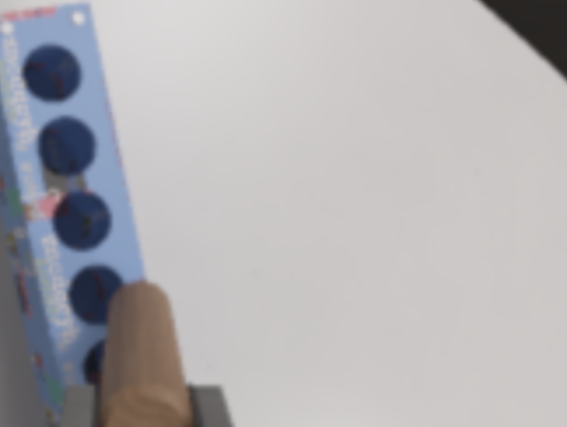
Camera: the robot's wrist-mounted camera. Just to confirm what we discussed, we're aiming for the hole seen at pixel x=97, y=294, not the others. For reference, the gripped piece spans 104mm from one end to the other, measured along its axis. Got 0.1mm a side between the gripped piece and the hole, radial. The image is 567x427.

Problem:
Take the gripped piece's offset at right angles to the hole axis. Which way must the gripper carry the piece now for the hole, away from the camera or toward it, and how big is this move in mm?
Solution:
Toward the camera, 13.3 mm.

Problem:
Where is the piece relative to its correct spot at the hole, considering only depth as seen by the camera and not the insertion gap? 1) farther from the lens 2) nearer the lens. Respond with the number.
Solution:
1

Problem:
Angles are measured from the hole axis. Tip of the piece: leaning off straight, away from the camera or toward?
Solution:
Away

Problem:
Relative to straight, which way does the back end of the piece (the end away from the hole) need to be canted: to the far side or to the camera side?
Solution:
Far side

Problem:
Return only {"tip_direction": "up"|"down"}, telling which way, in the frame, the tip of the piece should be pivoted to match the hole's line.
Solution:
{"tip_direction": "down"}

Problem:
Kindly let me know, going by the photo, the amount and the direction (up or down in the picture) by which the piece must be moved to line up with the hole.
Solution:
Up, 2.4 mm
